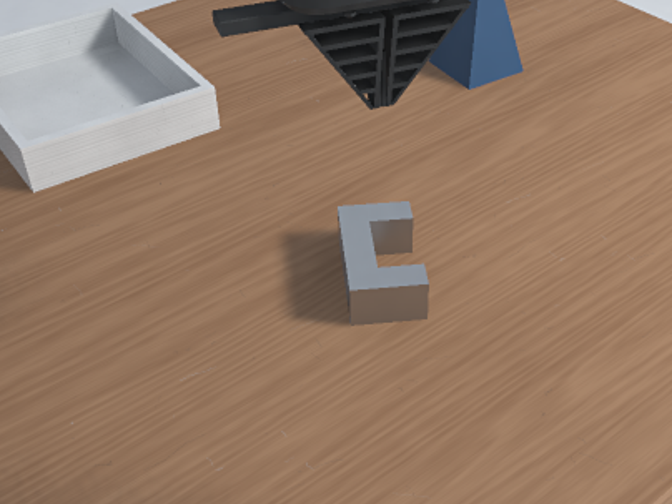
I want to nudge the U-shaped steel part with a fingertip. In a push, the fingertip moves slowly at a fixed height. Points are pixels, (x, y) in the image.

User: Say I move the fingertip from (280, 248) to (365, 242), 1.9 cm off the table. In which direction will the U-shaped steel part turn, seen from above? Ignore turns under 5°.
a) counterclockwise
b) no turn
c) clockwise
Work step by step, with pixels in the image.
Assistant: In the image, it goes mostly right.
The center of mass is at (373, 261). Projected to the push's height, it's at (373, 253).
The push's line passes above the center of mass.
Pushing right, above the center of mass, turns it clockwise.
Answer: c
